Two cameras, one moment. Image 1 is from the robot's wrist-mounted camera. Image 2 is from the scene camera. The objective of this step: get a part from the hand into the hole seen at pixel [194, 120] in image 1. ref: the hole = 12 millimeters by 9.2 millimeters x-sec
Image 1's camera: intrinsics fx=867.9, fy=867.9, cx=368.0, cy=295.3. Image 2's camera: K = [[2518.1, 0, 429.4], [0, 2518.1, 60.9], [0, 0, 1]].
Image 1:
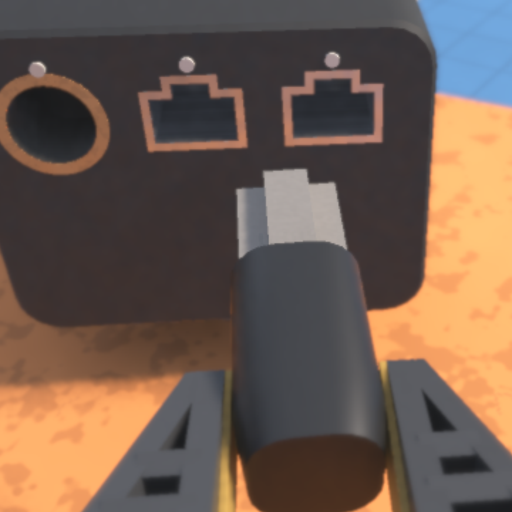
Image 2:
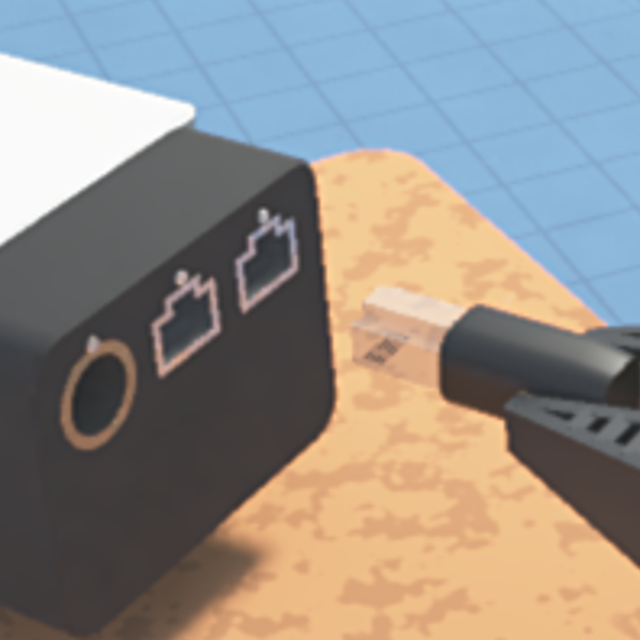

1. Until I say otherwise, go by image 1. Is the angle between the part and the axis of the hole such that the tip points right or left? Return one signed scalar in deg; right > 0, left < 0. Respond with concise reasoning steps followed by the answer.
Tip at [287, 207]
30 mm back along its center line: [306, 387]
If it were straight, that would be at [293, 381]
The difference has a component of 13.4 px right
At about 10.47 px/mm, that's 13.4 / 10.47 = 1.3 mm
Its rear end leans asin(1.3 / 30) = 2° that way, so its tip points left
Answer: -2

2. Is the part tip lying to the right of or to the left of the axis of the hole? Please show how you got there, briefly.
Tip at [287, 207], hole at [194, 120]
Gap along the axis ≈ 24.6 mm
Pushed straight in, it lands at [283, 113]
Its miss has a component of 89.2 px right
Scale that way ≈ 7.08 px/mm
Offset = 89.2 / 7.08 = 12.6 mm
Answer: Right

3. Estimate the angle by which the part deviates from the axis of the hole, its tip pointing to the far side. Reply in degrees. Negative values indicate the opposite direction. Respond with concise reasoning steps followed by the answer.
Tip at [287, 207]
30 mm back along its center line: [306, 387]
If it were straight, that would be at [293, 381]
The difference has a component of 5.5 px to the far side
At about 7.52 px/mm, that's 5.5 / 7.52 = 0.7 mm
Its rear end leans asin(0.7 / 30) = 1° that way, so its tip points to the near side
Answer: -1

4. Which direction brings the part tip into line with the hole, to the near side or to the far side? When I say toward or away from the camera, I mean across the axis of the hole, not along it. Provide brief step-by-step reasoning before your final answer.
Image 1: tip at [287, 207], hole at [194, 120]
Image 2: tip at [372, 324], hole at [186, 327]
Let g be the gap along the axis, d the offset away from image 1's camera, and s the offset to the right in image 1
s ≈ 12.6 mm
In image 1 it looks 8.4 mm out along the axis: 0.47 g + 0.88 d - 0.09 s = 8.4
In image 2 it looks 25.5 mm out along the axis: 0.82 g + 0.31 d + 0.48 s = 25.5
Solving: g = 24.6 mm, d = -2.3 mm
Answer: Far side
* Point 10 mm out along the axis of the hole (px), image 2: [240, 344]
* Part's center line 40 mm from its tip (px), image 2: [616, 400]
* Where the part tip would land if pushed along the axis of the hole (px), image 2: [238, 283]
